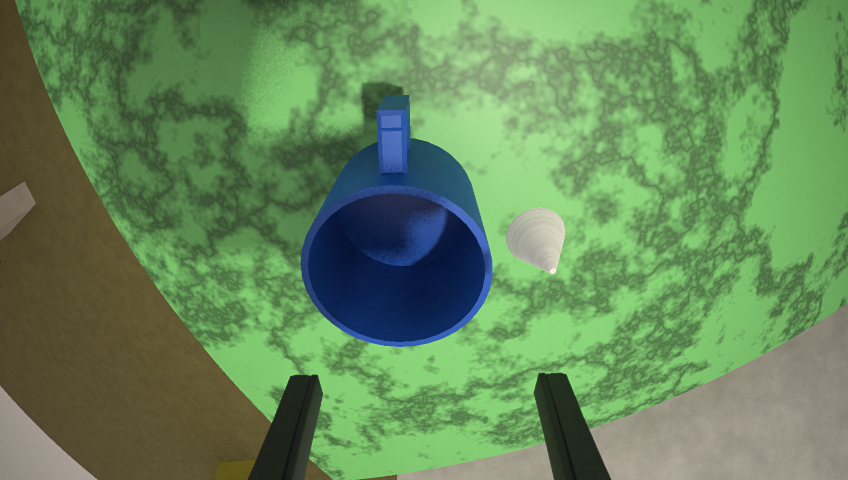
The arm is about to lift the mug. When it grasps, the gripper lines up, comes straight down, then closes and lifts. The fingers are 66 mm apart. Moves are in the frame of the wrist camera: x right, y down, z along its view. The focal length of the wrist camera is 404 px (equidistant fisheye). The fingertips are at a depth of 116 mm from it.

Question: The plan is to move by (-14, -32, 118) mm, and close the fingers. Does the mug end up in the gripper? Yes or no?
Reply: No

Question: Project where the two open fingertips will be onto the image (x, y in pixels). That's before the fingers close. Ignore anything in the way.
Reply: (345, 261) and (458, 260)

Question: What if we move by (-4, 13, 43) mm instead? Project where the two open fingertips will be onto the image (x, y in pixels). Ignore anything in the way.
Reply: (338, 378) and (497, 378)

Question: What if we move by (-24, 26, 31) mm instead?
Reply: (286, 411) and (449, 417)

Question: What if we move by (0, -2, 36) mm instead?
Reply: (343, 348) and (511, 347)

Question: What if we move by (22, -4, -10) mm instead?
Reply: (387, 385) and (613, 374)
